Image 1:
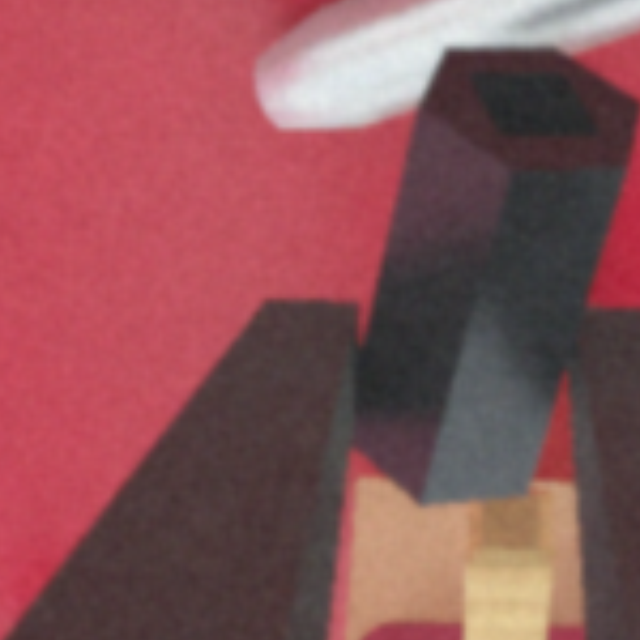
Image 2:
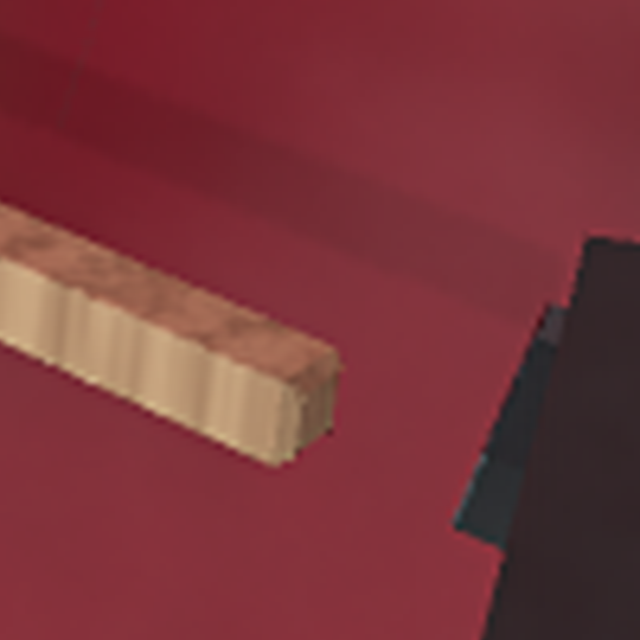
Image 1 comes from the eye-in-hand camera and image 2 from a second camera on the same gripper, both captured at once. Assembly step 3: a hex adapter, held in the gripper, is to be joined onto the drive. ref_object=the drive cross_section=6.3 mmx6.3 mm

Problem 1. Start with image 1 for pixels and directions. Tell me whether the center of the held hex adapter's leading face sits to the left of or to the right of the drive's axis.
left
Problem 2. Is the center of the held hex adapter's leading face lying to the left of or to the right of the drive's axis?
left
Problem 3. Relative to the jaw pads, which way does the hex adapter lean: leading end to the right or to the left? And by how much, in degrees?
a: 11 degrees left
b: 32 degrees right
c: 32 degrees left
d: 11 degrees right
a
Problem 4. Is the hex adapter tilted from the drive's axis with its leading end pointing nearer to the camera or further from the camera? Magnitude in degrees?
nearer, 17 degrees
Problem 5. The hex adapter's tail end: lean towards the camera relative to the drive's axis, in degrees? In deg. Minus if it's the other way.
-17
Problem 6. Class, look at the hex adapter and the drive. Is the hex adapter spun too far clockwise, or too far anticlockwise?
anticlockwise
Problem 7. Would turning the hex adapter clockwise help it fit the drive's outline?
Yes.
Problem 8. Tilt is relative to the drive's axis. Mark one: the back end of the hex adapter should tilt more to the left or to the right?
left
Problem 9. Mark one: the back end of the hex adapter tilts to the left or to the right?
right
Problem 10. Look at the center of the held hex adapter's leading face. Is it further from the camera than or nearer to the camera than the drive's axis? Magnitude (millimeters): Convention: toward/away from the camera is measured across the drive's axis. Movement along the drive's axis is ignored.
further, 0.5 mm
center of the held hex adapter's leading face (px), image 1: (444, 429)
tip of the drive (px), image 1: (511, 521)
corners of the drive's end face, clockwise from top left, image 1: (476, 486), (545, 488), (547, 556), (475, 554)
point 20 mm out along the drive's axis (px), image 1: (520, 378)
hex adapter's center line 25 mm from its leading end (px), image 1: (524, 136)
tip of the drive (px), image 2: (317, 412)
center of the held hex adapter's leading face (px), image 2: (499, 412)
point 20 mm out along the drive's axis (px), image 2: (596, 536)
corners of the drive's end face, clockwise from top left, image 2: (300, 392), (344, 361), (334, 431), (289, 463)
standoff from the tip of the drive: 12.0 mm
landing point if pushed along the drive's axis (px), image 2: (333, 341)
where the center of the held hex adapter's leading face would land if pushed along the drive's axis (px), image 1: (443, 510)
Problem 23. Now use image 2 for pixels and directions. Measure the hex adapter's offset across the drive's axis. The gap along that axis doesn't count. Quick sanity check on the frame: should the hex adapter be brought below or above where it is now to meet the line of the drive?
Below
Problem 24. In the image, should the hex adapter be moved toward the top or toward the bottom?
Bottom
